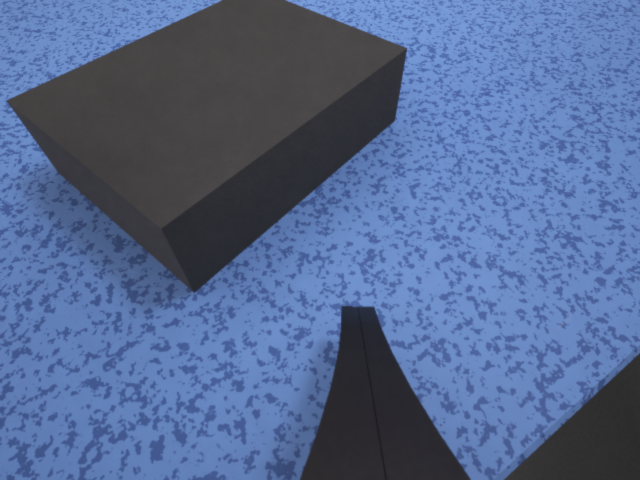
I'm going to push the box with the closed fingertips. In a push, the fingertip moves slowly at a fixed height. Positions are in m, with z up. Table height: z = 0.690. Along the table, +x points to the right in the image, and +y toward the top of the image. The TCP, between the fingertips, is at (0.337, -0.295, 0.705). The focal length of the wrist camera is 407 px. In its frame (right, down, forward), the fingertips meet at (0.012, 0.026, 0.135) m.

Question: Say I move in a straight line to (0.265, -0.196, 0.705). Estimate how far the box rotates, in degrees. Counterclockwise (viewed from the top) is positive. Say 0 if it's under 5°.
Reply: -23

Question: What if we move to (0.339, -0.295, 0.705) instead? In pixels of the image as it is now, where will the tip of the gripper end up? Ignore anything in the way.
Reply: (364, 317)

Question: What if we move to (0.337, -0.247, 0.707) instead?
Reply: (350, 204)

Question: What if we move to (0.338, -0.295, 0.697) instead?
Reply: (359, 327)
